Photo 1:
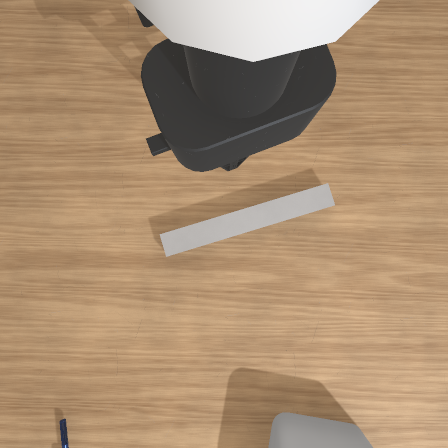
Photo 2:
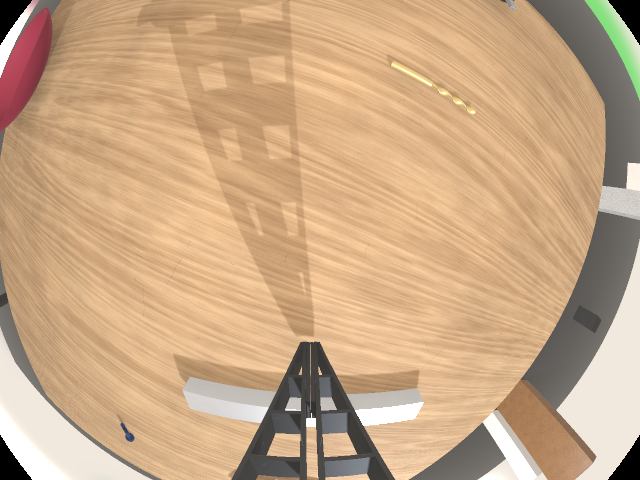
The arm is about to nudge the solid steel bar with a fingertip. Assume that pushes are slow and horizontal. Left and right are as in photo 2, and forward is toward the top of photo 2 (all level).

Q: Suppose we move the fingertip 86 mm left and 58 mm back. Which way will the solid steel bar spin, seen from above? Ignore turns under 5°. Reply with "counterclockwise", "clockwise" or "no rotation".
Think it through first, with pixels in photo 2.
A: The push goes from (310, 351) to (200, 399).
In photo 2, it goes mostly left.
The center of mass is at (303, 410).
The push's line passes above the center of mass.
Pushing left, above the center of mass, turns it counterclockwise.
Answer: counterclockwise

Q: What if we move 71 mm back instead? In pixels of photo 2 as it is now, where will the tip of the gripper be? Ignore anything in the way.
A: (312, 418)

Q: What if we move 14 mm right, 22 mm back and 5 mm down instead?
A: (333, 370)
